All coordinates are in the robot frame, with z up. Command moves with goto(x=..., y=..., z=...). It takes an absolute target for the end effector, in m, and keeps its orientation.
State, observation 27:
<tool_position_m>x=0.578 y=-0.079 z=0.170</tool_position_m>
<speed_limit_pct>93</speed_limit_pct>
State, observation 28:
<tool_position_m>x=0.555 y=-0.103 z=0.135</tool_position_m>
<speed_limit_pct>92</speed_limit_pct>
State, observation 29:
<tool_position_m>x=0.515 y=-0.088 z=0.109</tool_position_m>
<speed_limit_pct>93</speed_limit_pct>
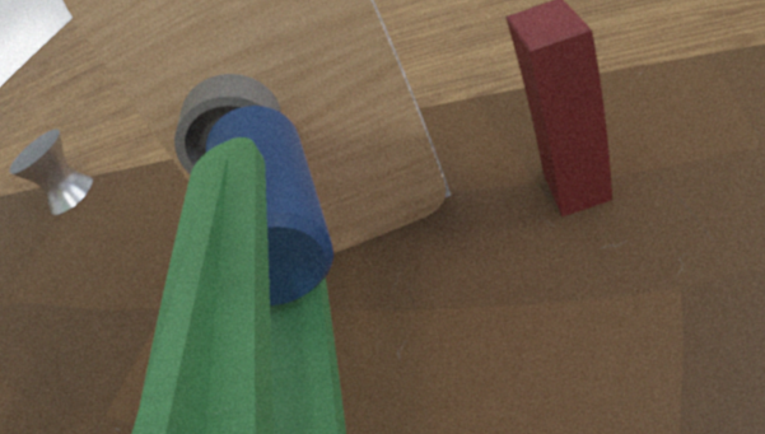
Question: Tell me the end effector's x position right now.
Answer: 0.515
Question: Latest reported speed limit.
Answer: 93%
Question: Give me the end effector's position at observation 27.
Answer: x=0.578 y=-0.079 z=0.170
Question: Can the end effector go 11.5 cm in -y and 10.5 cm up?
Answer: goto(x=0.515, y=-0.203, z=0.214)
